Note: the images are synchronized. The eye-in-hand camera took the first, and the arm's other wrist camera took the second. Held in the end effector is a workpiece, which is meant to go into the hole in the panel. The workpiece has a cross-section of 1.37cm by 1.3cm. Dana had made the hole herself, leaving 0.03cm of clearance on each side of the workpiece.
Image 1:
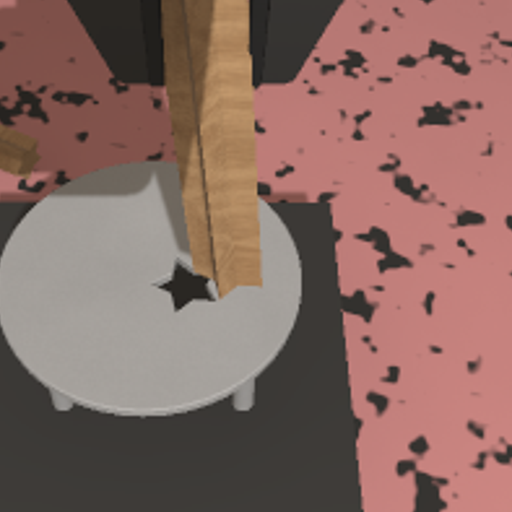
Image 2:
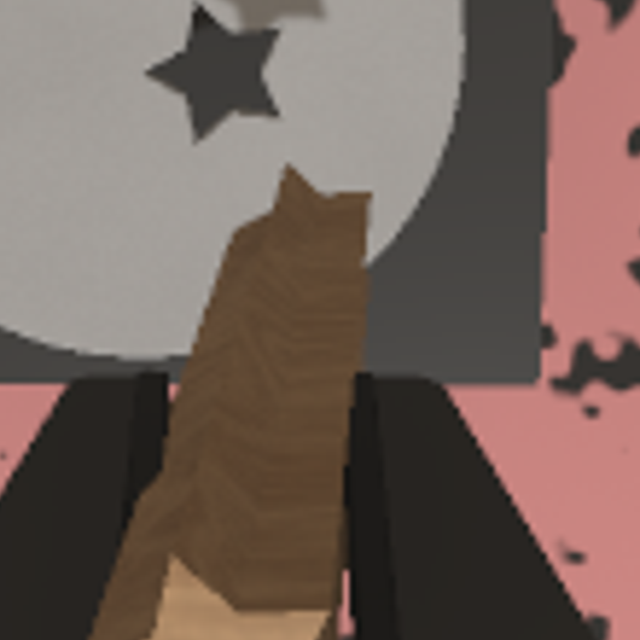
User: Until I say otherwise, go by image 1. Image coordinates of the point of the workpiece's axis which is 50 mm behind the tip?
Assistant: (212, 73)
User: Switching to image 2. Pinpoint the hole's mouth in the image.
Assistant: (219, 72)
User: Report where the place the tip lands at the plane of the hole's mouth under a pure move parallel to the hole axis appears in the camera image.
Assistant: (304, 182)
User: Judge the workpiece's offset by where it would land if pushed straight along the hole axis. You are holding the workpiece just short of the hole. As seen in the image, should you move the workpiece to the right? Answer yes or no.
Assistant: No
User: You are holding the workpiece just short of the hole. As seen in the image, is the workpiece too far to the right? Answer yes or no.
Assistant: Yes
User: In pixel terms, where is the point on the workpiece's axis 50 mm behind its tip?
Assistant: (270, 415)
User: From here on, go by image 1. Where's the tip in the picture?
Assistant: (231, 269)
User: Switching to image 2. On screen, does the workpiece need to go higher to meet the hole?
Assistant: Yes
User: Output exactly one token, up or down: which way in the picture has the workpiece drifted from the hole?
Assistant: down
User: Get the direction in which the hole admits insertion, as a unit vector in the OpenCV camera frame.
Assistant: [0.01, -0.22, 0.97]
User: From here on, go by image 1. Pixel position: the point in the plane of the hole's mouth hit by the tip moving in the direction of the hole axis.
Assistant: (228, 328)
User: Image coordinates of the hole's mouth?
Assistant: (187, 283)
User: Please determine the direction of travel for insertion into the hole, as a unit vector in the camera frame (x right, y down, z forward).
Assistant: [0.00, 0.60, 0.80]
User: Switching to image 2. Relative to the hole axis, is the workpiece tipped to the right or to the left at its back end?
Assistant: Left
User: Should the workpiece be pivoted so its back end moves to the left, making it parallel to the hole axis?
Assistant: No
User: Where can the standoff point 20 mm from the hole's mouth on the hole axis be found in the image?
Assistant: (214, 110)
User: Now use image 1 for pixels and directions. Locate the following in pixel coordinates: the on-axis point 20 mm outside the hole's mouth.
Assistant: (185, 225)
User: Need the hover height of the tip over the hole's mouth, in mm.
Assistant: 21 mm
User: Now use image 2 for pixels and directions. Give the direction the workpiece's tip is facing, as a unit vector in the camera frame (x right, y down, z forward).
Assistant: [0.09, -0.23, 0.97]
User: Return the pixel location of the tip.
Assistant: (308, 232)
